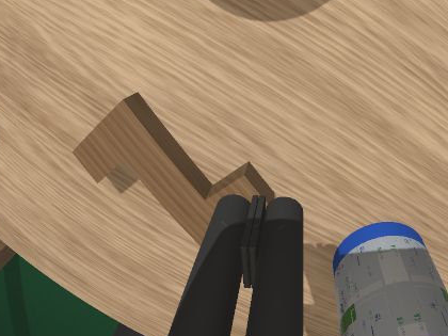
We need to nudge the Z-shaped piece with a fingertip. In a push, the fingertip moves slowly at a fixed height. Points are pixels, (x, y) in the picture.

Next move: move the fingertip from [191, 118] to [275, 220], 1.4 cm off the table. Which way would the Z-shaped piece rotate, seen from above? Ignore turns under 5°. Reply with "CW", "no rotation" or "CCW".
CW
